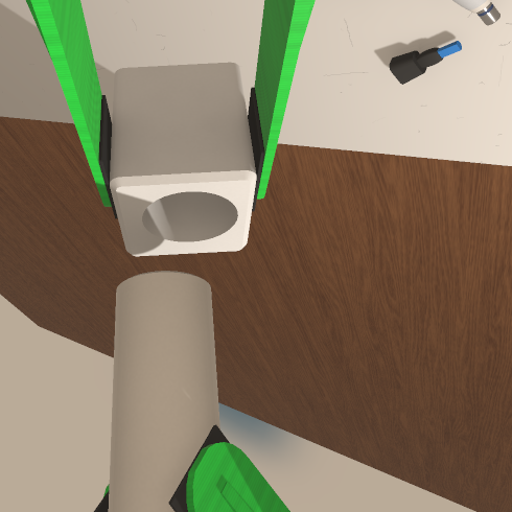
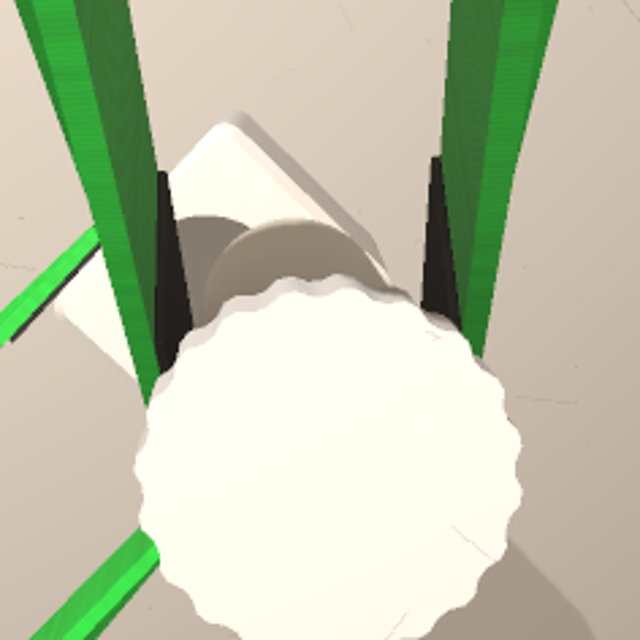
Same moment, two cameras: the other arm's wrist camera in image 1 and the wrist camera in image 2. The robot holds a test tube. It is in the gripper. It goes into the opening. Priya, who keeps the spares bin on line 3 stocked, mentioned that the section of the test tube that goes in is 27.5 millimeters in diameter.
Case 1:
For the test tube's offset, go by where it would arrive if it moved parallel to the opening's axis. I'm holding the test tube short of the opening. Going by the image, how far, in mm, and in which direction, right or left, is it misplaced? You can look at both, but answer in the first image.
8 mm, left

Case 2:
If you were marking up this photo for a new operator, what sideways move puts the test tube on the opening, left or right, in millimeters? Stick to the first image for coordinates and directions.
Right, 8 mm

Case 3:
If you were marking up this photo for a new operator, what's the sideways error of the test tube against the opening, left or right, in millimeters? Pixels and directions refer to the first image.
Left, 8 mm

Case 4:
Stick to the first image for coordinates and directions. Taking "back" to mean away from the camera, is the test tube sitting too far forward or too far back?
too far back

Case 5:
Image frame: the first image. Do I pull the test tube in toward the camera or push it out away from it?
Pull it in toward the camera, 11 mm.

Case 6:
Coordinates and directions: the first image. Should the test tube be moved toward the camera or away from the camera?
toward the camera

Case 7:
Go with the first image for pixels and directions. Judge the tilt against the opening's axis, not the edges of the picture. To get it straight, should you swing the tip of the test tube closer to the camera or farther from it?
farther
